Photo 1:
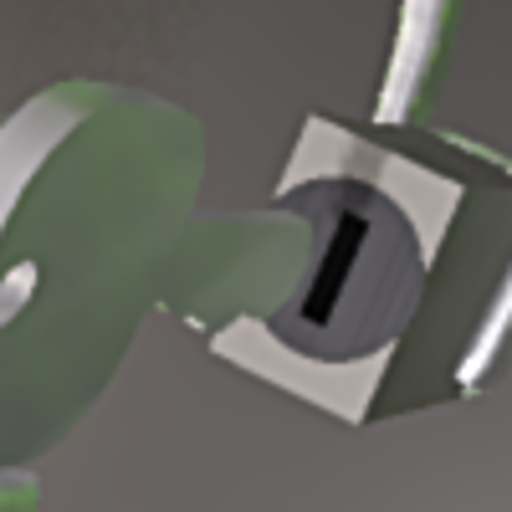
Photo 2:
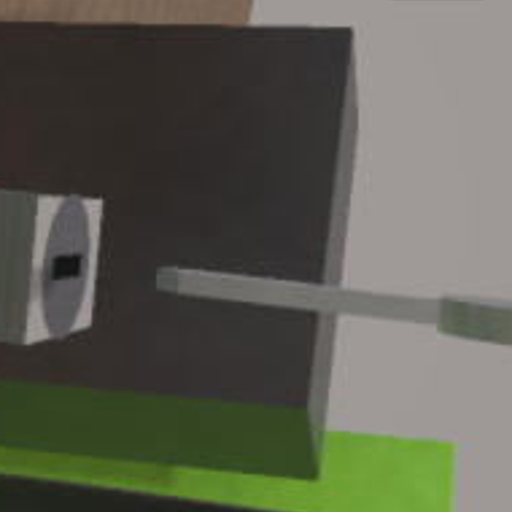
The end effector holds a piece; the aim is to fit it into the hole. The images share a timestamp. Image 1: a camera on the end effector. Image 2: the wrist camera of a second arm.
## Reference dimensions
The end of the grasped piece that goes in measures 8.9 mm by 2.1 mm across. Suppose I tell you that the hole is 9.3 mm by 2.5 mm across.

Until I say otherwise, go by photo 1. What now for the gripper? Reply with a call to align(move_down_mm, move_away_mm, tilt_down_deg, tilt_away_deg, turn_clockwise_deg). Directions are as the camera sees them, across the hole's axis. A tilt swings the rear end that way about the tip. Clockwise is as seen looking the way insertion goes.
align(0.2, 0.0, 1, 0, -2)
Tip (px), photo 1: (290, 270)
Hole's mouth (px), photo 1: (334, 269)
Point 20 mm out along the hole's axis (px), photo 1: (238, 276)
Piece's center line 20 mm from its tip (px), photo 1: (182, 274)
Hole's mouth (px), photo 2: (66, 266)
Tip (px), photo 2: (159, 277)
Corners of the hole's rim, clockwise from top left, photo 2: (53, 255), (81, 253), (79, 276), (50, 281)
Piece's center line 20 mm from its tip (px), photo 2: (362, 302)
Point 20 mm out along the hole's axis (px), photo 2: (261, 288)
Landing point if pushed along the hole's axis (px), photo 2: (66, 267)
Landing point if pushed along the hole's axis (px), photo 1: (334, 267)
